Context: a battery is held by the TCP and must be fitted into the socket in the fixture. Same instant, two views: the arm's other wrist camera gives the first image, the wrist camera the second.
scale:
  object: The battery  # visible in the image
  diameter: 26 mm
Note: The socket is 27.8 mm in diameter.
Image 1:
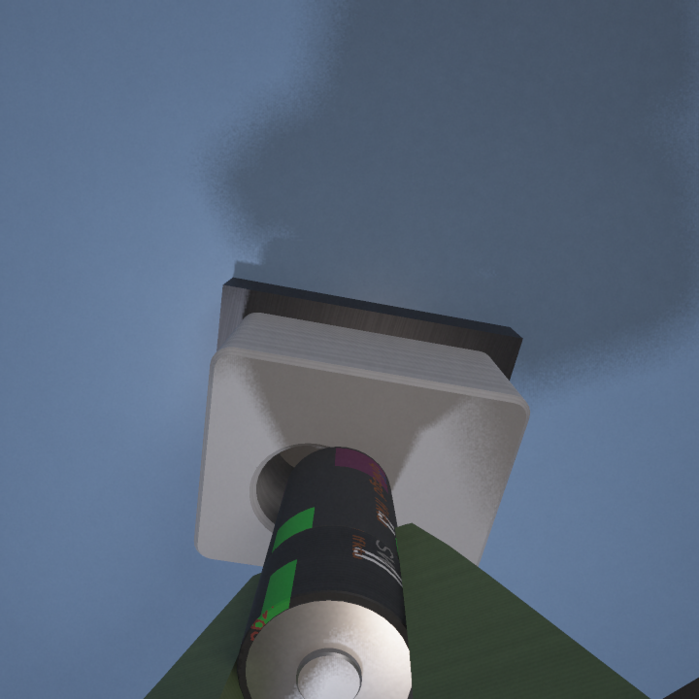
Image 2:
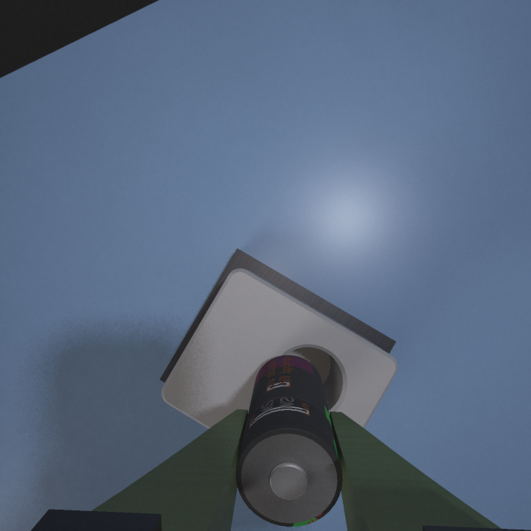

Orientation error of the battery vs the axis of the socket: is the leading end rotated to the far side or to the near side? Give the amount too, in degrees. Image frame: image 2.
near side, 7°
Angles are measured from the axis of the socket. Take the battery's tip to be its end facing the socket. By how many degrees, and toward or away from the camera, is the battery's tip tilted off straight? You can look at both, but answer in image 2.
7 degrees, toward the camera.
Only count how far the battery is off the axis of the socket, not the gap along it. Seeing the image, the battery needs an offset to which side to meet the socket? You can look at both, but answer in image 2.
The right
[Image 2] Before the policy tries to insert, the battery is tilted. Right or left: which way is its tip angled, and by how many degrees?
Right, 5 degrees
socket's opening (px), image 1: (309, 496)
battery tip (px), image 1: (338, 496)
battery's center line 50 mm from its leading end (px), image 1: (329, 674)
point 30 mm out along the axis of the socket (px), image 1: (296, 592)
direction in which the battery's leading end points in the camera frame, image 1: [0.00, -0.19, 0.98]
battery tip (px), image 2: (288, 387)
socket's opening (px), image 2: (308, 383)
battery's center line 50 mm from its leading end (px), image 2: (288, 479)
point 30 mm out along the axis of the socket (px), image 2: (318, 412)
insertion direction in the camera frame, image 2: [0.01, 0.03, 1.00]
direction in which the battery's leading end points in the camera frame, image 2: [0.06, -0.11, 0.99]
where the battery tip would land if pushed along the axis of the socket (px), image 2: (287, 384)
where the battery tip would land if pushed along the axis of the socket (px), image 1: (338, 485)
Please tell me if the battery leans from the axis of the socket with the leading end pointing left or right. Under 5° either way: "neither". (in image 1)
neither
